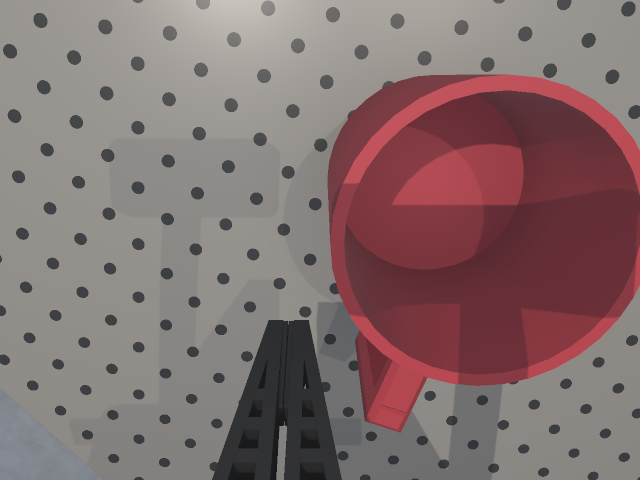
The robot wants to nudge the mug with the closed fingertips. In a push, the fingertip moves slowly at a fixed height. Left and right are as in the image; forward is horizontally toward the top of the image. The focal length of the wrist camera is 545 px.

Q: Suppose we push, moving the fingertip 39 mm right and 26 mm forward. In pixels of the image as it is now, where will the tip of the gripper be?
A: [424, 247]

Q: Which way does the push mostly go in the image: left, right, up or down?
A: right

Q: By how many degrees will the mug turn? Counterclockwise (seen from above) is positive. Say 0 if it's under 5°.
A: -10

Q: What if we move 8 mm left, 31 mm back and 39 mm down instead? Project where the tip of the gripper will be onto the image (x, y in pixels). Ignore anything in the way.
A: [276, 359]

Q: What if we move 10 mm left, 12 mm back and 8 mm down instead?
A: [258, 353]
